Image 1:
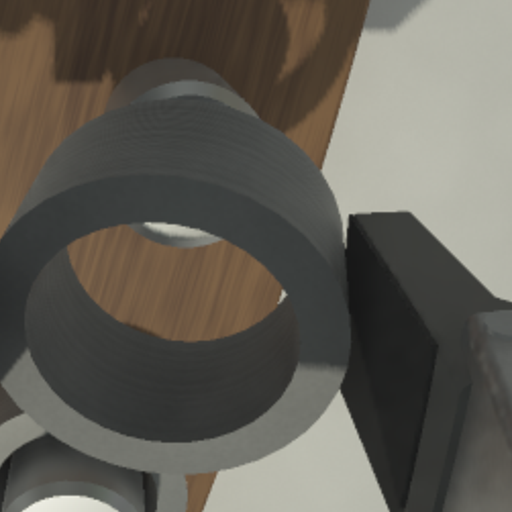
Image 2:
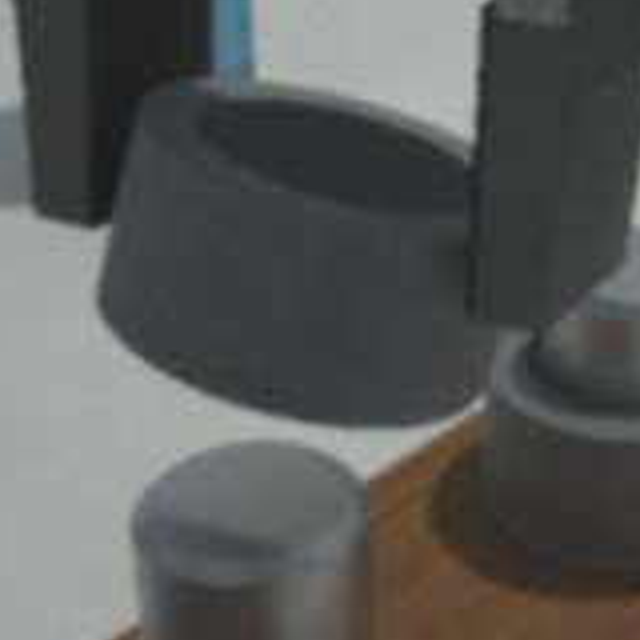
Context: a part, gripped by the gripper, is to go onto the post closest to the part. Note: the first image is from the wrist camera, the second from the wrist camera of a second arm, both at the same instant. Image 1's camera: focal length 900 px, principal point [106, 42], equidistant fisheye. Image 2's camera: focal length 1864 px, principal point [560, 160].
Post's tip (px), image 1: [189, 168]
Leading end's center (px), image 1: [182, 247]
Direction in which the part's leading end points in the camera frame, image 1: [0.19, -0.31, 0.93]
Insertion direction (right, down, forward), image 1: [0.00, -0.09, 1.00]
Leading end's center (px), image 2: [294, 333]
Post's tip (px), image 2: [251, 496]
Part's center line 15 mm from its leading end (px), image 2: [330, 201]
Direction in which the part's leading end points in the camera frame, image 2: [-0.28, 0.92, 0.28]
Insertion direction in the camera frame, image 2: [-0.02, 0.91, 0.42]
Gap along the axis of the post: 17.1 mm
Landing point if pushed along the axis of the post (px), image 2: [301, 471]
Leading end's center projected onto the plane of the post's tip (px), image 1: [172, 210]
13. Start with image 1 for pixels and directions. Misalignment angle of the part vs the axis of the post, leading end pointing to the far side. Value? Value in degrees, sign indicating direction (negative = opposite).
-9
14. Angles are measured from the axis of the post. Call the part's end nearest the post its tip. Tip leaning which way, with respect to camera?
Toward the camera.
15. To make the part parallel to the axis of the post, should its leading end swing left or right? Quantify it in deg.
15 degrees left
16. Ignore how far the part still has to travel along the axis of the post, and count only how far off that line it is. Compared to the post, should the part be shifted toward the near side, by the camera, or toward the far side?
Toward the near side, 5.3 mm.
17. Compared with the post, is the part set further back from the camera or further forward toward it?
Further back
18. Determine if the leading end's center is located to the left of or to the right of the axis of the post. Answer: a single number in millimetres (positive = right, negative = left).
-4.2
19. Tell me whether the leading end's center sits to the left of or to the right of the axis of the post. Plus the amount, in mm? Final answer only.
4.2 mm left
